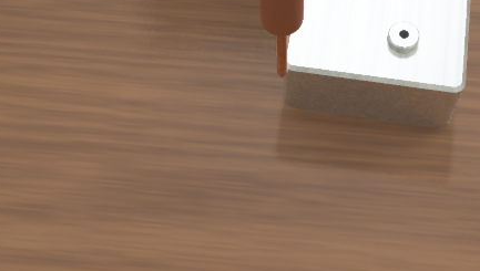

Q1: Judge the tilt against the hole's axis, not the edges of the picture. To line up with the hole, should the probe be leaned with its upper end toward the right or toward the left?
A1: Its upper end should be leaned toward the left.

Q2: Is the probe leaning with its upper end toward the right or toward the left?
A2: Its upper end is leaning toward the right.

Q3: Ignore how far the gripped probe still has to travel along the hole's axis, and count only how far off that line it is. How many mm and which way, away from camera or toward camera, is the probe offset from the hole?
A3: 30.7 mm toward the camera.

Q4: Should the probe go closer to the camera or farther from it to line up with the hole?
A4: Farther

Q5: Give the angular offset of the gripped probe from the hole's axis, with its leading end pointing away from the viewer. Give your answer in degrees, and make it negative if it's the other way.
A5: +1.4

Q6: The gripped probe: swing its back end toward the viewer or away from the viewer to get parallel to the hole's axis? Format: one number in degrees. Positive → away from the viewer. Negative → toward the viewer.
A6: +1.4

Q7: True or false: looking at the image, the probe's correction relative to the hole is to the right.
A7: True
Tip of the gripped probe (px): (282, 77)
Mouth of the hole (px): (404, 34)
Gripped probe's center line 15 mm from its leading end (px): (282, 43)
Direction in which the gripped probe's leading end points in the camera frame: [0.00, 0.45, 0.89]
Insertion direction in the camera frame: [0.02, 0.47, 0.88]

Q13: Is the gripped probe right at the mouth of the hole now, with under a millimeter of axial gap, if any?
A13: No
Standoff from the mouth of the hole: 0.0312 m
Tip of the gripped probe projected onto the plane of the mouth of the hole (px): (285, 135)
